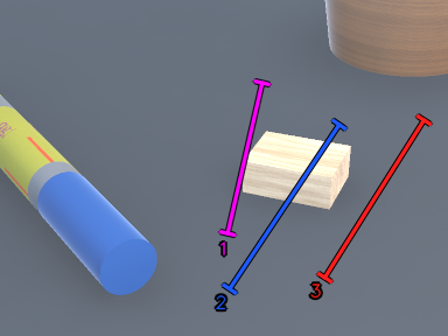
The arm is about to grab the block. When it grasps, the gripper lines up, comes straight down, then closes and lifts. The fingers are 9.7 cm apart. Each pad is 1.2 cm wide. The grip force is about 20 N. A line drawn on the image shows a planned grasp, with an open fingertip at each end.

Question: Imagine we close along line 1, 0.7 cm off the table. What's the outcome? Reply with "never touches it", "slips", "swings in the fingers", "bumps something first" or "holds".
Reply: slips
